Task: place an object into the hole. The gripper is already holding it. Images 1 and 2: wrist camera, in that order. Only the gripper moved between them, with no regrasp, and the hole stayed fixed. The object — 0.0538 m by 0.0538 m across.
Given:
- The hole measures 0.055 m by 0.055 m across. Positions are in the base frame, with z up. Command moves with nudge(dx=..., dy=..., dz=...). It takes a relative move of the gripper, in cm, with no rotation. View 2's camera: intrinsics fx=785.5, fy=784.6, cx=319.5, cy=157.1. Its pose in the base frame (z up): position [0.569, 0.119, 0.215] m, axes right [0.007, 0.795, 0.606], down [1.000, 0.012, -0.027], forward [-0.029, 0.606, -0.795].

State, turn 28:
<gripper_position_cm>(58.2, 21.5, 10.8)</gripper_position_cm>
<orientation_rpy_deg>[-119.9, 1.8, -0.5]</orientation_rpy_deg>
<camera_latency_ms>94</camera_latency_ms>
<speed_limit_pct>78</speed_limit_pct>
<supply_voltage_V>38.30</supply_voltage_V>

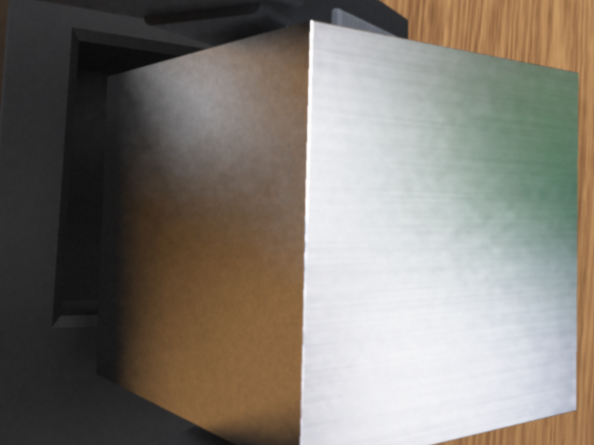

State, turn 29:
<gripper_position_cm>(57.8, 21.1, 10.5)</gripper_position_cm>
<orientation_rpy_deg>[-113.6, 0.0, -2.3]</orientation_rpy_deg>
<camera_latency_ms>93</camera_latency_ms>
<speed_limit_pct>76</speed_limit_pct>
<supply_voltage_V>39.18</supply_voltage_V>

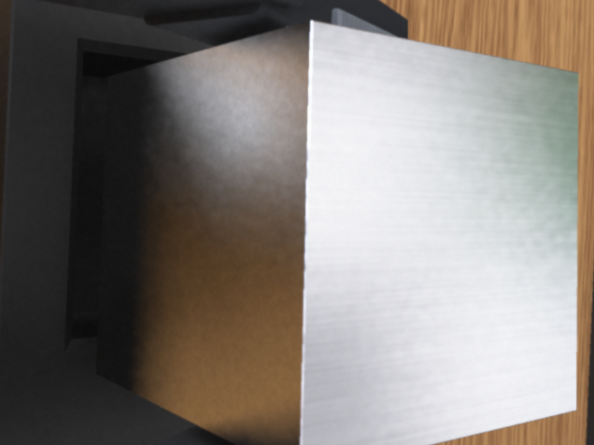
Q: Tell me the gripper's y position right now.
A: 21.1 cm
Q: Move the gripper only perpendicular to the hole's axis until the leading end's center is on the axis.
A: nudge(dx=-0.5, dy=0.0, dz=0.0)
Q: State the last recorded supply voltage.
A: 39.18 V
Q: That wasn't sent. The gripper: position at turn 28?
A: (58.2, 21.5, 10.8)
